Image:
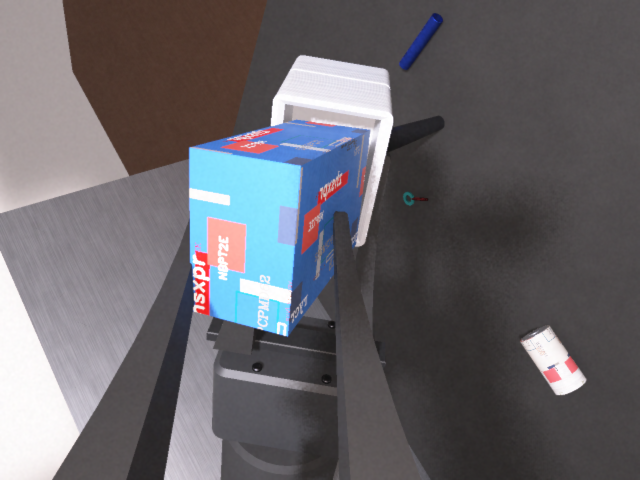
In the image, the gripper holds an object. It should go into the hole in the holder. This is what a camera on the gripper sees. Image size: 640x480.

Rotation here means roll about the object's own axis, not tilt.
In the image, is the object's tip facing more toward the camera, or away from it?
away
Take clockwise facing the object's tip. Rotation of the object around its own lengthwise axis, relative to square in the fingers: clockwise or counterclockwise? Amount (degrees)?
counterclockwise, 4°
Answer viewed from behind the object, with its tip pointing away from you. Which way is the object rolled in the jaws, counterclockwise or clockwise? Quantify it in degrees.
clockwise, 4°
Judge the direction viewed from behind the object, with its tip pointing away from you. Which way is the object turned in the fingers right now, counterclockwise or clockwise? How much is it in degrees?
clockwise, 4°
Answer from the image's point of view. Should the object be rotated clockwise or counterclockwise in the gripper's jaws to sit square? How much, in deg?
counterclockwise, 4°
